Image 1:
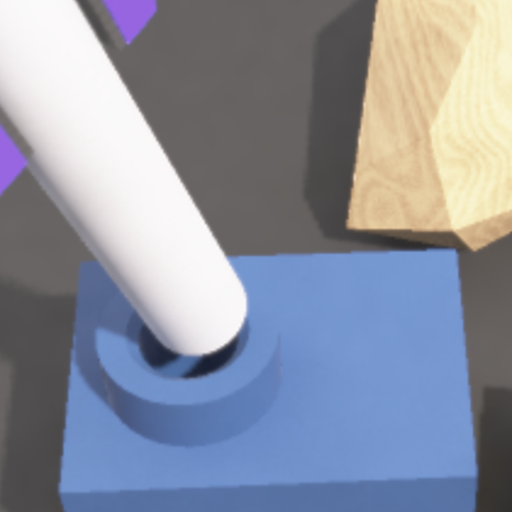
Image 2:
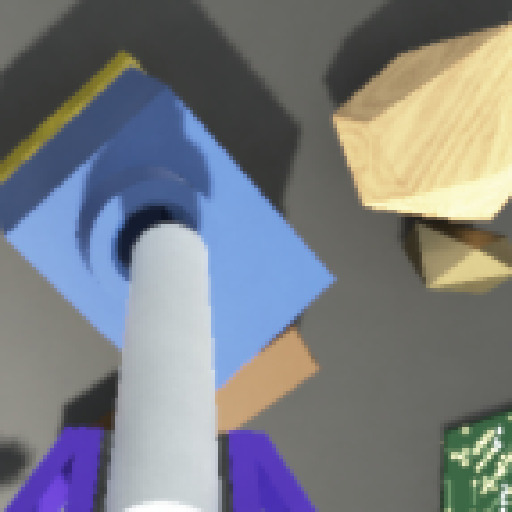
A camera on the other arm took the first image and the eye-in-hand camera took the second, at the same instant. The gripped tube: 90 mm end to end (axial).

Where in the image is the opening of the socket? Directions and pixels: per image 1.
[187, 331]

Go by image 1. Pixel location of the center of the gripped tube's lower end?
[197, 308]

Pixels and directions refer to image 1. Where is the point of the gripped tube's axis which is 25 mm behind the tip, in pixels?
[148, 235]

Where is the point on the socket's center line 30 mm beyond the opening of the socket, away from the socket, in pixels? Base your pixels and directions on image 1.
[166, 189]

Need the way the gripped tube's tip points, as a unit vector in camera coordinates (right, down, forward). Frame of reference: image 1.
[0.12, 0.36, 0.92]

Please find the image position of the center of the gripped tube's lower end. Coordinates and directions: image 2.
[169, 258]

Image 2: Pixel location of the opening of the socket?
[155, 244]

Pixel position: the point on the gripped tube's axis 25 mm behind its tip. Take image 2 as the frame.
[168, 315]

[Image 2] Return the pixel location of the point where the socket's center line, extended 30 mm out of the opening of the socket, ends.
[208, 299]

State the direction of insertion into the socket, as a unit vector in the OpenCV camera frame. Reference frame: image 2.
[-0.25, -0.15, 0.96]

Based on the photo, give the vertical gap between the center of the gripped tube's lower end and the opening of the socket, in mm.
4.9

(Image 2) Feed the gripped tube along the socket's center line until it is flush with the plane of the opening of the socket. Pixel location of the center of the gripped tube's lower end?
[162, 250]

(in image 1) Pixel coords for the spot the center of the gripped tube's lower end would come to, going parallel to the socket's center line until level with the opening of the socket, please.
[200, 330]

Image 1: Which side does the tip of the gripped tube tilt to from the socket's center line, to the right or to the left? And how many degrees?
11 degrees right

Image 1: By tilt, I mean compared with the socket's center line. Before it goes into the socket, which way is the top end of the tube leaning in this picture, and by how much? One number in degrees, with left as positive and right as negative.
11°

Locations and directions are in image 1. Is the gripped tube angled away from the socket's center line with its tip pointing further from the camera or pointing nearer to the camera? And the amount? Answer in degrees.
15 degrees further

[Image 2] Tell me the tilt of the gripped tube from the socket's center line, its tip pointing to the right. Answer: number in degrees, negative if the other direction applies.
18
